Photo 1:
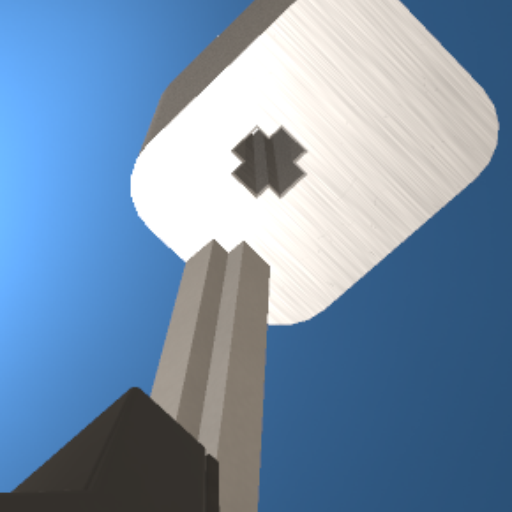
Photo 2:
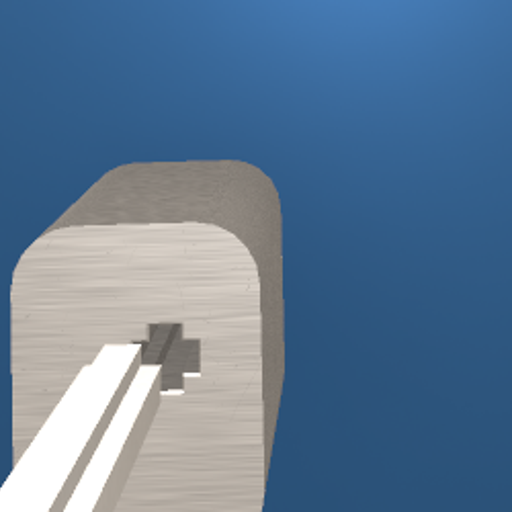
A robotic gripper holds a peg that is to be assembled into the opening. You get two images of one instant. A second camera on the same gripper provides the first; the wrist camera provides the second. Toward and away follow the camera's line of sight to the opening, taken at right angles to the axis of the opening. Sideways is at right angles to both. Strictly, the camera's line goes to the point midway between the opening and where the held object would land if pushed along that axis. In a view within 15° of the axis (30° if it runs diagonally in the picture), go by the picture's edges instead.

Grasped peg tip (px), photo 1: (227, 277)
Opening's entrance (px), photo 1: (269, 162)
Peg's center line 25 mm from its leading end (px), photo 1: (209, 395)
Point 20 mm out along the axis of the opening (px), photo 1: (274, 208)
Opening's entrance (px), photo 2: (165, 358)
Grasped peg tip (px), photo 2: (122, 384)
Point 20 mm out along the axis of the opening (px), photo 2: (137, 420)
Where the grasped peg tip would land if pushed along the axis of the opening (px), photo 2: (164, 303)
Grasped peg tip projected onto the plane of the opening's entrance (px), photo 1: (229, 198)
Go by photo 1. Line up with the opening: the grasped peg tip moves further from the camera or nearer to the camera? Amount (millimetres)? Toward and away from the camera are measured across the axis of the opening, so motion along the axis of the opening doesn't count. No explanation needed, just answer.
Nearer, 5.9 mm
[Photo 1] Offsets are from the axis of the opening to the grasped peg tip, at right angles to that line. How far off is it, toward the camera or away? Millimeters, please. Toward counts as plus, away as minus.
-5.9 mm
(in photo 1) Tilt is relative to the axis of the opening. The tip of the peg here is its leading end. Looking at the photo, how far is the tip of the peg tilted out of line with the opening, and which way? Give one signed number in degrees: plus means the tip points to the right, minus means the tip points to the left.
3°
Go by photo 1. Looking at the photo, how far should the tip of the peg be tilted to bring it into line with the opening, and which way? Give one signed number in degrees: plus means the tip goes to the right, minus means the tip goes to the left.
-3°
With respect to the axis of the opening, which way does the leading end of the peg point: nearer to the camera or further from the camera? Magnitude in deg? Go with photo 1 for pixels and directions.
Nearer, 1 degree
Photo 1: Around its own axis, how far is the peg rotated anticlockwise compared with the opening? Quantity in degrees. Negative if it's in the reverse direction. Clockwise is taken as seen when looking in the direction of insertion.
-2
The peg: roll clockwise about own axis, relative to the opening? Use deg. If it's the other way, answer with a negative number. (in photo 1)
2
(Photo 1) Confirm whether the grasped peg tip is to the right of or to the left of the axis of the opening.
Left
